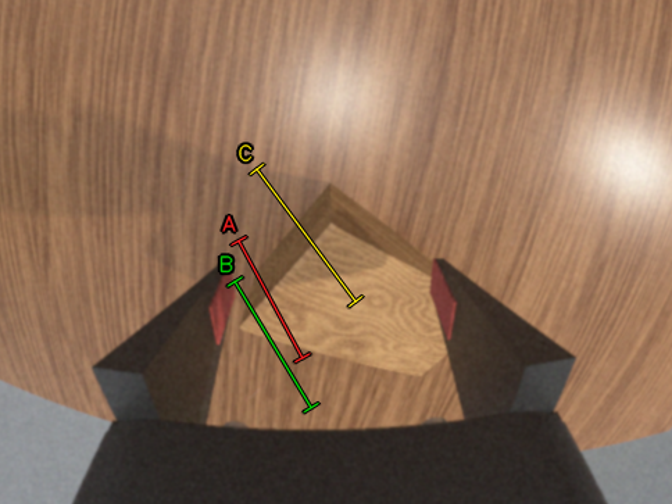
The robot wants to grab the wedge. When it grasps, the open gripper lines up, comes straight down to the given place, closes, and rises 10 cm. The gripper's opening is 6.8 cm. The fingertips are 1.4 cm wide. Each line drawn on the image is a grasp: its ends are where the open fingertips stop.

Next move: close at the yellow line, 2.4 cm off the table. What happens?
A finger hits the wedge on the way in.
